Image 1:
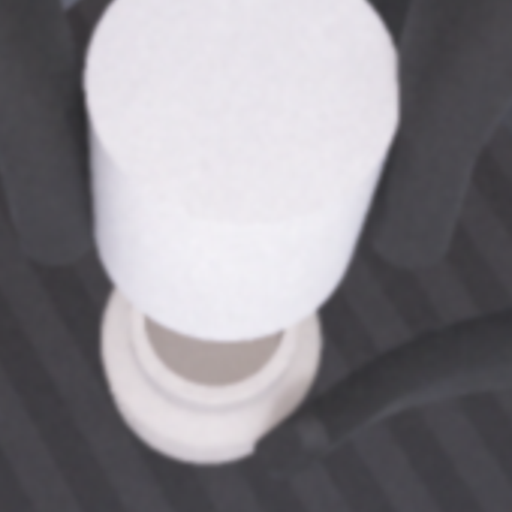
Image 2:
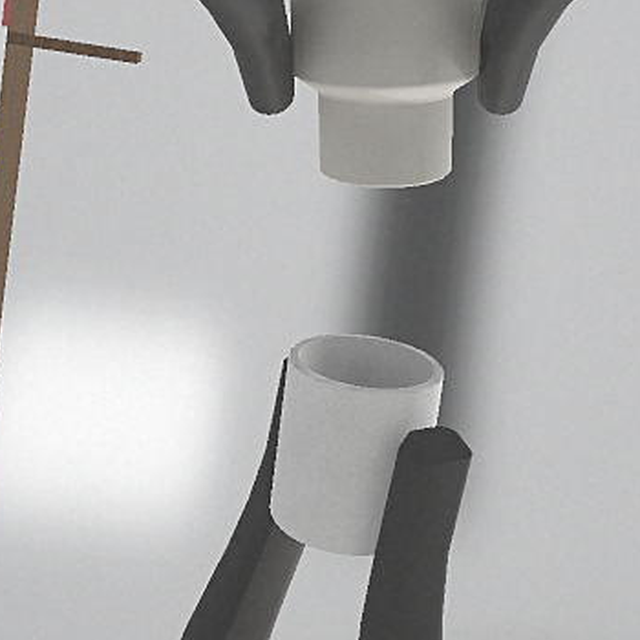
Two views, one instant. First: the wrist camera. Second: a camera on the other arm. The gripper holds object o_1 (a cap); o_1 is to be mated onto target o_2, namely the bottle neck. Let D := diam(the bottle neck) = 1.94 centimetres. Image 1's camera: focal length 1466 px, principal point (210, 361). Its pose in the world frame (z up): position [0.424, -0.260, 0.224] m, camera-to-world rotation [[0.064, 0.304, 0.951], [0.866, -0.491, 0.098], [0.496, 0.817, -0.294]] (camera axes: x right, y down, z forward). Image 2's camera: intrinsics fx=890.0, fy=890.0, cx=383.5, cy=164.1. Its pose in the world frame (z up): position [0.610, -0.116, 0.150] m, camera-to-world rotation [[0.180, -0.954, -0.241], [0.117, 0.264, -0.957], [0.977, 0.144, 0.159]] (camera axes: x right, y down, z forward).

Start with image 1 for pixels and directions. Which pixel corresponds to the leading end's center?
(224, 218)
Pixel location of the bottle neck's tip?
(214, 316)
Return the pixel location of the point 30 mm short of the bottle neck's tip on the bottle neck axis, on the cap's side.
(224, 257)
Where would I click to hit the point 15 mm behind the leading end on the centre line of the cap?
(235, 142)
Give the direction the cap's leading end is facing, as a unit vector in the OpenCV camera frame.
[-0.05, 0.33, 0.94]
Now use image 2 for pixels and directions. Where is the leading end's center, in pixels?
(366, 360)
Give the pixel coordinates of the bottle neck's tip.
(385, 169)
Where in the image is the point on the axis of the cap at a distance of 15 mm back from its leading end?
(354, 451)
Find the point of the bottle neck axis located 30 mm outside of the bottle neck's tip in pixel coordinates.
(385, 354)
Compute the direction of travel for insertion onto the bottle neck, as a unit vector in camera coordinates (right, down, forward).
[0.00, -0.96, -0.27]
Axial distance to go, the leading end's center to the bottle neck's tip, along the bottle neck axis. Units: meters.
0.0300 m
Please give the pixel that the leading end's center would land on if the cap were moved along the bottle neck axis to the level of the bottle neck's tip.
(365, 173)
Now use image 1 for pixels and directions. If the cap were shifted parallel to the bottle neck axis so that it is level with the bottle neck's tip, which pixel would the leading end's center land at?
(215, 284)
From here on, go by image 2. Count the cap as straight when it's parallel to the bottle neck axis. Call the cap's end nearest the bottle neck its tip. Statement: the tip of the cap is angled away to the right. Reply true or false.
true
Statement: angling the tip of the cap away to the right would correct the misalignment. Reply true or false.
false
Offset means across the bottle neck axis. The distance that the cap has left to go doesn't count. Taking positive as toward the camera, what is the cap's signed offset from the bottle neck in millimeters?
+2.2 mm
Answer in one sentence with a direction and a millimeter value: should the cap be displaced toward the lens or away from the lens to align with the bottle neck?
It should be displaced 2.2 mm away from the lens.
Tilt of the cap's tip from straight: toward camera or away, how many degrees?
Away, 7°
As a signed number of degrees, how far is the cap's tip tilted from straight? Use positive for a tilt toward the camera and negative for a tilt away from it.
-7°
